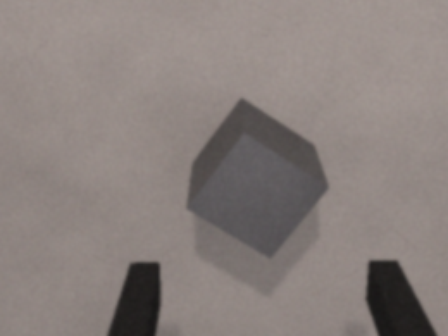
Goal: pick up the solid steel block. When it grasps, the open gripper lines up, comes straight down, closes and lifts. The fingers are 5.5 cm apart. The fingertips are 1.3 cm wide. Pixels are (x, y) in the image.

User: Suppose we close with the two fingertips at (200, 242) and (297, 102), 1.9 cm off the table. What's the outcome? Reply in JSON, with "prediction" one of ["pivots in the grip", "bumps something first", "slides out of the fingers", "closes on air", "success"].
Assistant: {"prediction": "success"}
